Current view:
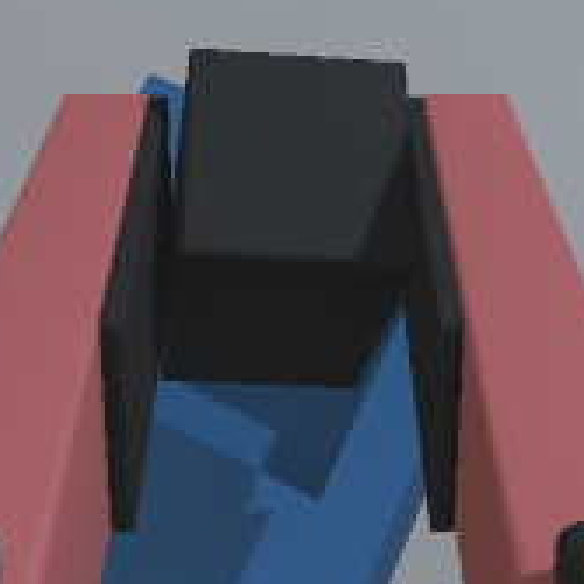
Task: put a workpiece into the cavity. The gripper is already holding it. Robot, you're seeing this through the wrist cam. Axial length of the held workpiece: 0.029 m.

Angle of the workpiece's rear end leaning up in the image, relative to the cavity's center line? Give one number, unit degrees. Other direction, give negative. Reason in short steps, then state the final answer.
Leading end at (260, 290)
20 mm back along its center line: (286, 198)
If it were straight, that would be at (216, 218)
The difference has a component of 20.2 px up in the image
At about 11.59 px/mm, that's 20.2 / 11.59 = 1.7 mm
Its rear end leans asin(1.7 / 20) = 5° that way, so its leading end points down in the image
Answer: 5
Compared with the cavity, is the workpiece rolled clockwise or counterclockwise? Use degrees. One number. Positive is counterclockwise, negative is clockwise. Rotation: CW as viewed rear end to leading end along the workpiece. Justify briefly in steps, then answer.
Across its leading end, its midline runs from (165, 286) to (353, 295)
Matched to the cavity, that would run from (178, 246) to (344, 336)
So it's rolled about 27° counterclockwise
Answer: 27
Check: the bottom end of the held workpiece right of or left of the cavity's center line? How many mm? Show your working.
Leading end at (260, 290), cavity at (265, 335)
Gap along the axis ≈ 9.0 mm
Pushed straight in, it lands at (276, 317)
Its miss has a component of 10.7 px right
Scale that way ≈ 9.85 px/mm
Offset = 10.7 / 9.85 = 1.1 mm
Answer: Right, 1.1 mm
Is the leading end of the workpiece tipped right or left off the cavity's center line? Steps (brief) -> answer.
Leading end at (260, 290)
20 mm back along its center line: (286, 198)
If it were straight, that would be at (216, 218)
The difference has a component of 67.3 px right
At about 11.9 px/mm, that's 67.3 / 11.9 = 5.7 mm
Its rear end leans asin(5.7 / 20) = 17° that way, so its leading end points left
Answer: Left
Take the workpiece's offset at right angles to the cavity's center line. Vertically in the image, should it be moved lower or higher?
Lower
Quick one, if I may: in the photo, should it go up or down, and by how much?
Down, 1.7 mm
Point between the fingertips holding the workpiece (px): (285, 182)
